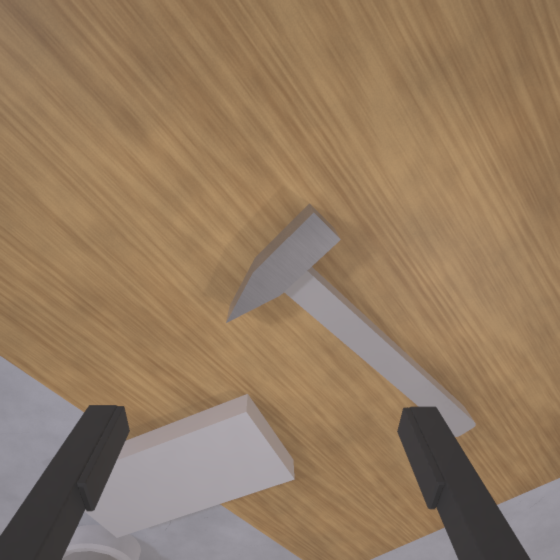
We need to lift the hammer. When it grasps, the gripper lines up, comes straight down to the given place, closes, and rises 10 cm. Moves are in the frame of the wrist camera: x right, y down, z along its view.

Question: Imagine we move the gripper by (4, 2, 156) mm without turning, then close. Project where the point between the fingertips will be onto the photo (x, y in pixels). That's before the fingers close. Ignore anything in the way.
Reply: (279, 339)

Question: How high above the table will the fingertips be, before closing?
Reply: 10 mm

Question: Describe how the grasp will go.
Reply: A finger hits the hammer on the way in.
